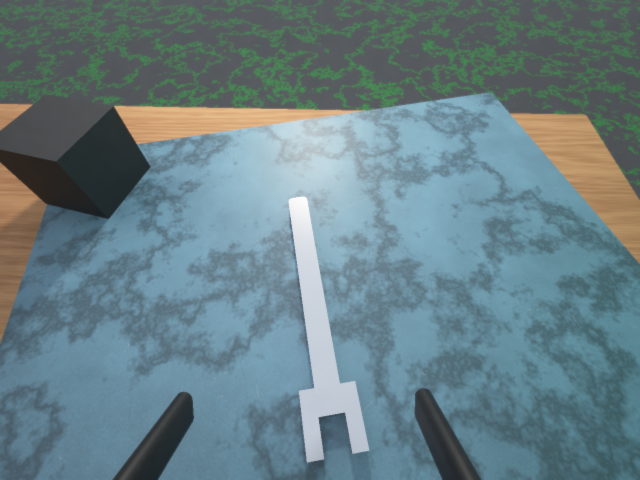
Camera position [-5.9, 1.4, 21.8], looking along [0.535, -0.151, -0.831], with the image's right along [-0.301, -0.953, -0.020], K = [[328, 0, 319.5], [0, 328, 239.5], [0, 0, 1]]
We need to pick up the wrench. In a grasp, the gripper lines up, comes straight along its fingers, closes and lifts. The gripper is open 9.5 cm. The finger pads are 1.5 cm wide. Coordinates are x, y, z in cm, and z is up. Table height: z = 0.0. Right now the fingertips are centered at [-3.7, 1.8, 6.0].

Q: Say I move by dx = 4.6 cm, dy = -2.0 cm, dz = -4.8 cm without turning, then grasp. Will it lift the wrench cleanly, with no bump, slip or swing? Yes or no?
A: No

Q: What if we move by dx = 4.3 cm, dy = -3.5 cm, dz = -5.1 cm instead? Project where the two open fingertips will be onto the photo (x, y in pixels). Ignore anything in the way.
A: [270, 328] and [416, 326]

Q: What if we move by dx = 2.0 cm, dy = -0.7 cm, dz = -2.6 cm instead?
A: [221, 368] and [398, 365]
